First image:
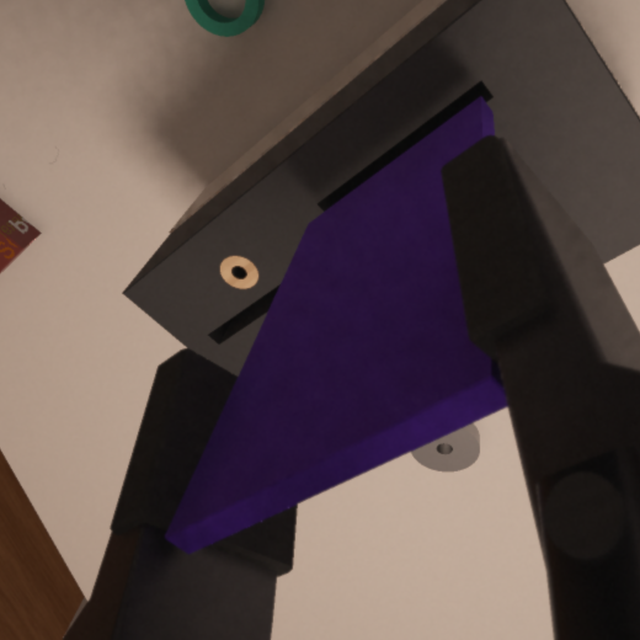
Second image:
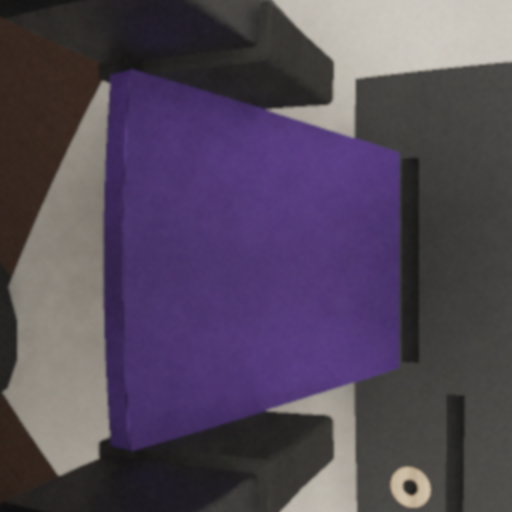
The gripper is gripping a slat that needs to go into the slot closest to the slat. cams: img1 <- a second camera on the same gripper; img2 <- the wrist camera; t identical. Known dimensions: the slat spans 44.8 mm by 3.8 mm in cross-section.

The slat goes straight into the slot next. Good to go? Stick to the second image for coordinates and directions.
Yes. It's lined up and straight, so push it straight in.
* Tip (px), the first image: (394, 171)
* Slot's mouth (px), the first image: (399, 154)
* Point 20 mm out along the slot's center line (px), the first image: (388, 196)
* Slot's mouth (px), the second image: (410, 260)
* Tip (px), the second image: (391, 260)
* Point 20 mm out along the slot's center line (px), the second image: (368, 260)
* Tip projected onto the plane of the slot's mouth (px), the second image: (409, 260)
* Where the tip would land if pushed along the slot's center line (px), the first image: (398, 153)

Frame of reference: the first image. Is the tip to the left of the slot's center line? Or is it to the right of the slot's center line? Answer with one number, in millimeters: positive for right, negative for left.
-0.2
